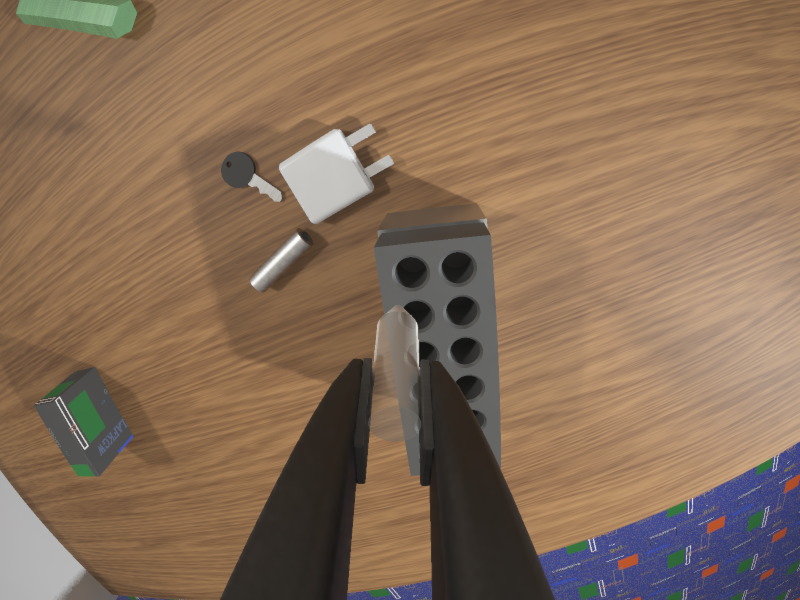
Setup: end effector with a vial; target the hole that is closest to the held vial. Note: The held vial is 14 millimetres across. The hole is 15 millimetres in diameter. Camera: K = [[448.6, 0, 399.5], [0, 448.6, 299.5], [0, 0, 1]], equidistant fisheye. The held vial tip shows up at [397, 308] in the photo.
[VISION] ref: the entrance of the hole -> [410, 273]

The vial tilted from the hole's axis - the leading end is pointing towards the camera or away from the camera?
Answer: towards
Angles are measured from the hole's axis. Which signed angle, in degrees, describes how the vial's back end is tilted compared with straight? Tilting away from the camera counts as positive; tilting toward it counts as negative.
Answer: +9°
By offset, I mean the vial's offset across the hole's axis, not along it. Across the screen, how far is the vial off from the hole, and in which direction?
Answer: 2.7 mm to the left
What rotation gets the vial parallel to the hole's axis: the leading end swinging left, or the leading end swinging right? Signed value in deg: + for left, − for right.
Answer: -5
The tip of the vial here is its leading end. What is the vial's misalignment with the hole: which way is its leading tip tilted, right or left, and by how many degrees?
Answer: Left, 5 degrees
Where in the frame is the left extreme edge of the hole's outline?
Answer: [394, 270]
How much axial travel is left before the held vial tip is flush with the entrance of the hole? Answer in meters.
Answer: 0.0450 m
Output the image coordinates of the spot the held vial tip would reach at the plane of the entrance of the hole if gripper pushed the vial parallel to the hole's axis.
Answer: [405, 272]
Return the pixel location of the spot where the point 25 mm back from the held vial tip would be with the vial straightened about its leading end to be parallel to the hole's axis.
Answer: [391, 338]
